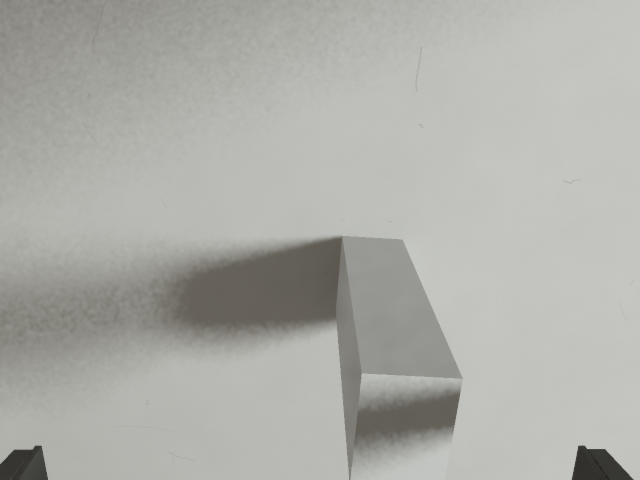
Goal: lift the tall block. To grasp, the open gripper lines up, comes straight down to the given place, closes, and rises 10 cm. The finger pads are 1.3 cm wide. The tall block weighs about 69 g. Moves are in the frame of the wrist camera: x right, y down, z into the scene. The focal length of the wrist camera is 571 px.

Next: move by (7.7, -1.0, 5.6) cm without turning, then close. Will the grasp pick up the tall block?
No
